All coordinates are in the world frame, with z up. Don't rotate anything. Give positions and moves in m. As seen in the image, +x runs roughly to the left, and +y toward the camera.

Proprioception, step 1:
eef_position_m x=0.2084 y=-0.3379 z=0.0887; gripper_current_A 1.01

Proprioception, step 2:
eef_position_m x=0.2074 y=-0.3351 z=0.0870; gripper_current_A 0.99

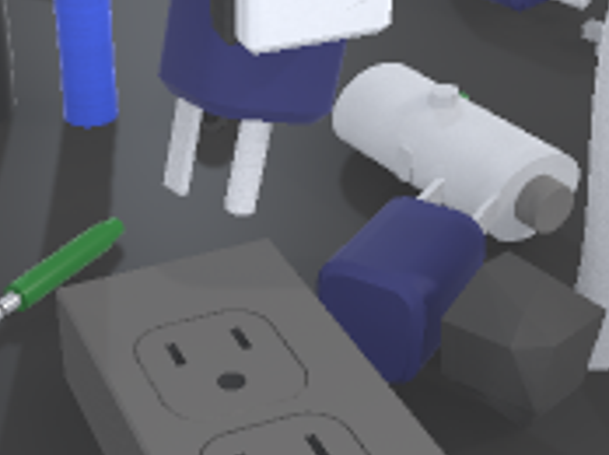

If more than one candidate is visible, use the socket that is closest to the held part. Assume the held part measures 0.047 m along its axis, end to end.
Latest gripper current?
0.99 A

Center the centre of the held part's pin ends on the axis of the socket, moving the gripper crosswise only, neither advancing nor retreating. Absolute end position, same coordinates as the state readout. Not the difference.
x=0.2083 y=-0.3334 z=0.0870

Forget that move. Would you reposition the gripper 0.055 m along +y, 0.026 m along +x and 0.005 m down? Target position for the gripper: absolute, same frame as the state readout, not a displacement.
x=0.2334 y=-0.2801 z=0.0820

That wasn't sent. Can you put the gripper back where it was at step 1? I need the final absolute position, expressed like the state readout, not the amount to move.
x=0.2084 y=-0.3379 z=0.0887
